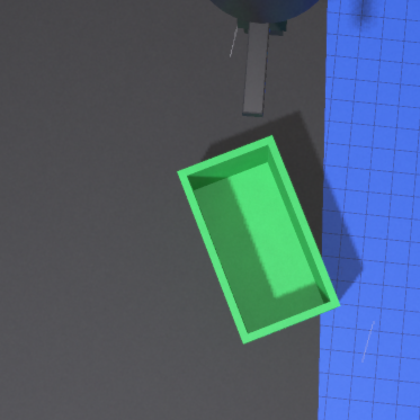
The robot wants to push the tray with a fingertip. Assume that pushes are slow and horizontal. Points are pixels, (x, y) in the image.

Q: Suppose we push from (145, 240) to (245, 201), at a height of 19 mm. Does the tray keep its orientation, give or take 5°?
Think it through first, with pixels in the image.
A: In the image, it goes mostly right.
The center of mass is at (258, 244).
The push's line passes above the center of mass.
Pushing right, above the center of mass, turns it clockwise.
Answer: No.
